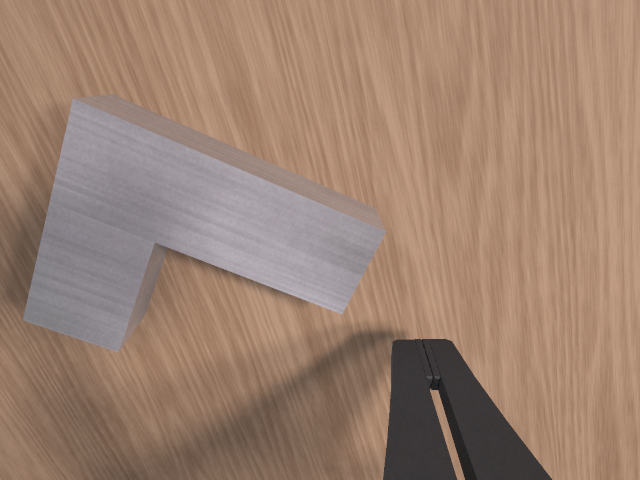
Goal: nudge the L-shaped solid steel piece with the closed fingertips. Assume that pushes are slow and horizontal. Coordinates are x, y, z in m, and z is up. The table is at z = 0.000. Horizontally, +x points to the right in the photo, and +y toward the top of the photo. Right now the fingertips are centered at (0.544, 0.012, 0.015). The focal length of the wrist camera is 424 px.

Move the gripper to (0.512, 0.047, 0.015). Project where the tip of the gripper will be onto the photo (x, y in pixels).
(312, 237)

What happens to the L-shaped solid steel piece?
It slides, and turns counterclockwise by about 10° (seen from above).
